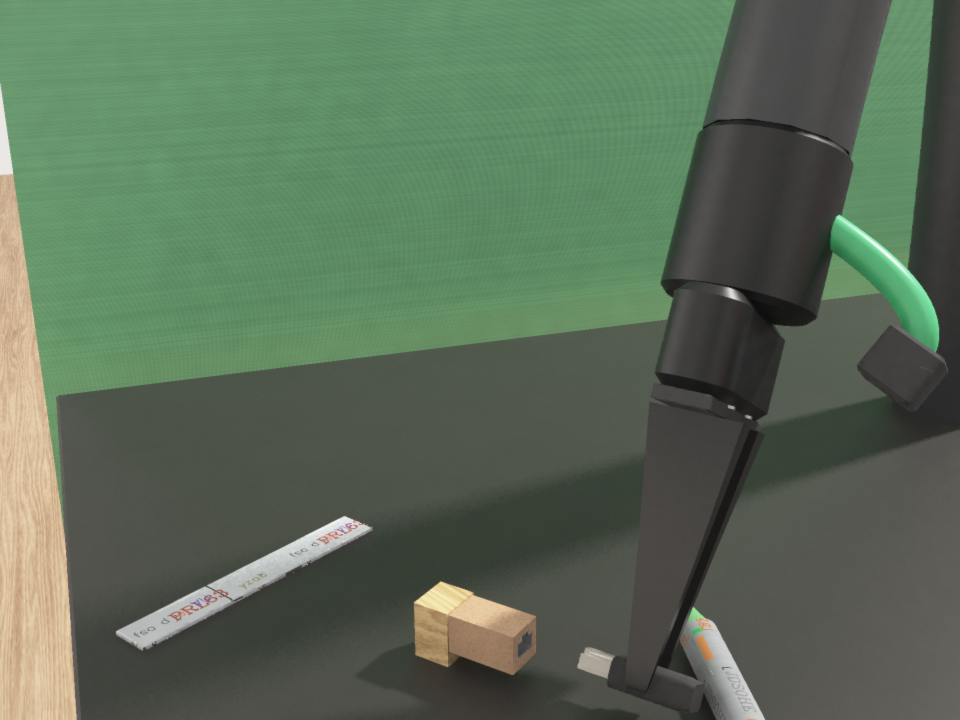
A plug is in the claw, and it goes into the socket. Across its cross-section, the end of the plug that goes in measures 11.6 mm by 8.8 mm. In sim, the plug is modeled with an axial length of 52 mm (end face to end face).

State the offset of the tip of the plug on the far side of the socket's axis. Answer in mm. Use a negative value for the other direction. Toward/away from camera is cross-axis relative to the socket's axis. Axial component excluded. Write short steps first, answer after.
Leading end at (584, 659), socket at (524, 645)
Gap along the axis ≈ 27.3 mm
Pushed straight in, it lands at (529, 640)
Its miss has a component of 3.1 px away from the camera
Scale that way ≈ 0.96 px/mm
Offset = 3.1 / 0.96 = 3.2 mm
So: +3.2

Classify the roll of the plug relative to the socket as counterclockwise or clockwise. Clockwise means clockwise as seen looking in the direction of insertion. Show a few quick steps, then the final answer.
Across its leading end, its midline runs from (581, 669) to (586, 649)
Matched to the socket, that would run from (583, 668) to (584, 651)
So it's rolled about 28° clockwise
So: Clockwise

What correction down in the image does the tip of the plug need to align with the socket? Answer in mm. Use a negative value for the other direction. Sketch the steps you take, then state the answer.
Leading end at (584, 659), socket at (524, 645)
Gap along the axis ≈ 27.3 mm
Pushed straight in, it lands at (529, 640)
Its miss has a component of 6.1 px up in the image
Scale that way ≈ 2.32 px/mm
Offset = 6.1 / 2.32 = 2.6 mm
So: +2.6

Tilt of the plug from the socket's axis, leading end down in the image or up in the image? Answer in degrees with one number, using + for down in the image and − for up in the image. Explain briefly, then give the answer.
Leading end at (584, 659)
50 mm back along its center line: (692, 696)
If it were straight, that would be at (692, 697)
The difference has a component of 0.6 px up in the image
At about 2.49 px/mm, that's 0.6 / 2.49 = 0.2 mm
Its tail end leans asin(0.2 / 50) = 0° that way
So: 0
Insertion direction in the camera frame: [-0.84, -0.18, 0.51]
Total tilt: 0°
